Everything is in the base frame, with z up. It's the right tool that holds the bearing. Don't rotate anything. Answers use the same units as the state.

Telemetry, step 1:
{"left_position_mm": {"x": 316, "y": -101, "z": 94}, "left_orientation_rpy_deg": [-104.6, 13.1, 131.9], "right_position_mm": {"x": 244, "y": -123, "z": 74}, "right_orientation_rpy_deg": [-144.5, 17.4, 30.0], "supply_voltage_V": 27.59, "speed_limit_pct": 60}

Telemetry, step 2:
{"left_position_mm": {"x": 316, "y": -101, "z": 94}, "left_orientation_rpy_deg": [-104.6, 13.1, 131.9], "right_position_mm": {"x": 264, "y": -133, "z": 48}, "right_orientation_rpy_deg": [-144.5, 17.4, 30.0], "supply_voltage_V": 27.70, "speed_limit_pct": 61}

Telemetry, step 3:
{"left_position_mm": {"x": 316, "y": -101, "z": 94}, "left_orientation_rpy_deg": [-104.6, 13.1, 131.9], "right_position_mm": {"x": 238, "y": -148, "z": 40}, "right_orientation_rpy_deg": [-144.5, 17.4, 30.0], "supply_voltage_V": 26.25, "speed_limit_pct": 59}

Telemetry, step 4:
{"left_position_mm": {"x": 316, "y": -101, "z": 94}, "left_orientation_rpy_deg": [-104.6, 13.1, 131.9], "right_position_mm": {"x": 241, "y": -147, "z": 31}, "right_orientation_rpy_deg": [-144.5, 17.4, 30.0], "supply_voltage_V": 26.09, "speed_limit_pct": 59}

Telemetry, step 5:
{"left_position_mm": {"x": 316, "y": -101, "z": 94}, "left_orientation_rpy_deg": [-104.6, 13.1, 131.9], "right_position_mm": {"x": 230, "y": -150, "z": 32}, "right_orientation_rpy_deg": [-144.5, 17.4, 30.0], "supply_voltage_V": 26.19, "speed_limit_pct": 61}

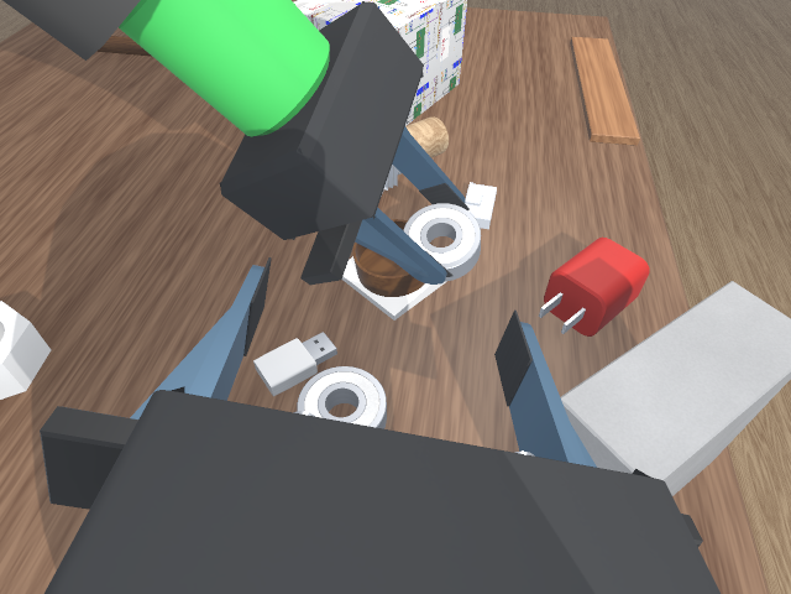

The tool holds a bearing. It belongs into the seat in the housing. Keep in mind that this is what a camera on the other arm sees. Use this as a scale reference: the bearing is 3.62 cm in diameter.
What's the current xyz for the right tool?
{"x": 230, "y": -150, "z": 32}
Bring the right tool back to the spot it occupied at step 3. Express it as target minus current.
{"x": 8, "y": 2, "z": 8}
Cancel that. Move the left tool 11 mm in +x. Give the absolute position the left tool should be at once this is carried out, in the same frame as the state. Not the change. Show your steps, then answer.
Now at {"x": 316, "y": -101, "z": 94}
Move by {"x": 11, "y": 0, "z": 0}
x: 316 + 11 = 327
y: -101 + 0 = -101
z: 94 + 0 = 94
Final answer: {"x": 327, "y": -101, "z": 94}
